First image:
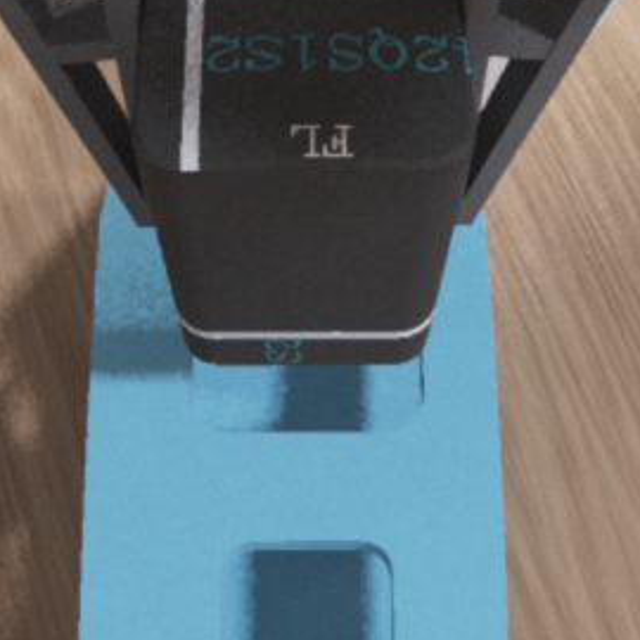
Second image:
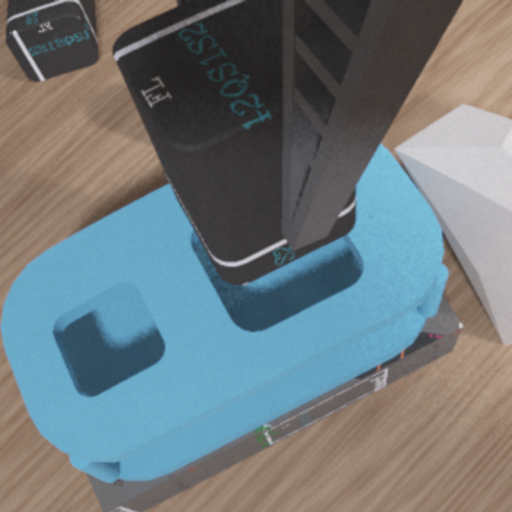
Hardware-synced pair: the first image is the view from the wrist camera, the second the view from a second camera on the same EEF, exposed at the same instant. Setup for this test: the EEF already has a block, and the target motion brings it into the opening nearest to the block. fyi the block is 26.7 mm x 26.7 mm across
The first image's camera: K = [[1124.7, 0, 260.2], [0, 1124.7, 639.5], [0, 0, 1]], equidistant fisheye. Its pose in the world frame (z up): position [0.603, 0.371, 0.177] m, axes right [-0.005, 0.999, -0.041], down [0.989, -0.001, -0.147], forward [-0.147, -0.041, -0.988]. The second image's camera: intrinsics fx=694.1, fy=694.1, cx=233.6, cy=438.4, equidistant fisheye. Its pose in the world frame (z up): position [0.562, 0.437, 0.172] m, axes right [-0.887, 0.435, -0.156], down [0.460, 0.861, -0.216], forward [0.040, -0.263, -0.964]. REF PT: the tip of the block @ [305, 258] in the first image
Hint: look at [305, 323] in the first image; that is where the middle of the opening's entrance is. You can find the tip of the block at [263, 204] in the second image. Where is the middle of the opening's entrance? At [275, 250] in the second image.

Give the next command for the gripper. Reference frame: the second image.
It's lined up and straight, so guide it straight in.
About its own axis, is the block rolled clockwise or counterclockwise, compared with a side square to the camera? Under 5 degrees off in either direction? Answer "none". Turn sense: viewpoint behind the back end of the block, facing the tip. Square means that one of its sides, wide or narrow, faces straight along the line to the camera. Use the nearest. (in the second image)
counterclockwise
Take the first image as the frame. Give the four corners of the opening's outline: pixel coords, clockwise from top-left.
[193, 226], [416, 224], [425, 432], [187, 433]
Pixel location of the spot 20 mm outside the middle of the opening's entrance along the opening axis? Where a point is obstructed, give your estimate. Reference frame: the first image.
[305, 249]
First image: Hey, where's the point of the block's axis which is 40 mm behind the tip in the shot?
[302, 33]
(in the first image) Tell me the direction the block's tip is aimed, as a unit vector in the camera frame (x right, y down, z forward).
[0.04, 0.15, 0.99]
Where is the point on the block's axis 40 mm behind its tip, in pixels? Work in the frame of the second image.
[227, 52]
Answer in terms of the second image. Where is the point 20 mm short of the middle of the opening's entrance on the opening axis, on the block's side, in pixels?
[263, 199]
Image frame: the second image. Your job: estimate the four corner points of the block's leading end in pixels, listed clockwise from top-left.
[172, 186], [292, 129], [360, 226], [231, 290]
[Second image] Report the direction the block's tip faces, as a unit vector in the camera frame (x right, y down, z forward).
[0.15, 0.22, 0.96]
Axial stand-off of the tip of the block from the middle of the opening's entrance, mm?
18.4 mm
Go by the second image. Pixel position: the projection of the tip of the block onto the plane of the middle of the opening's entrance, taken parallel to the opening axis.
[274, 251]
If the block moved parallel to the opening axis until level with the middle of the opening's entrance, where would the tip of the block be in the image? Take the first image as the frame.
[305, 325]
